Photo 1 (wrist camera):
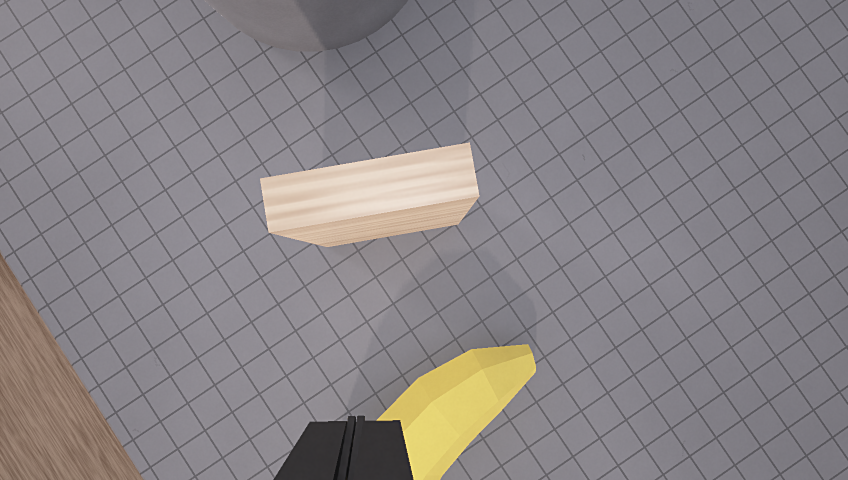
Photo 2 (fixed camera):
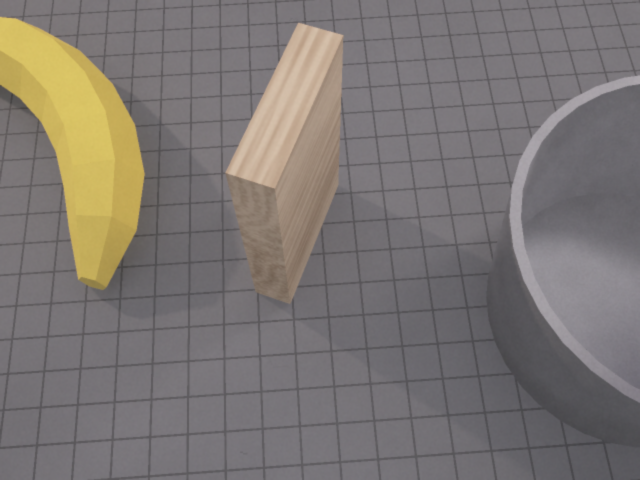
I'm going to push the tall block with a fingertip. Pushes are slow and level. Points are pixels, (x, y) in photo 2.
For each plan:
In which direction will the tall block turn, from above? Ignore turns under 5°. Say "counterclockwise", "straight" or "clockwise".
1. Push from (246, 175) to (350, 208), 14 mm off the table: clockwise
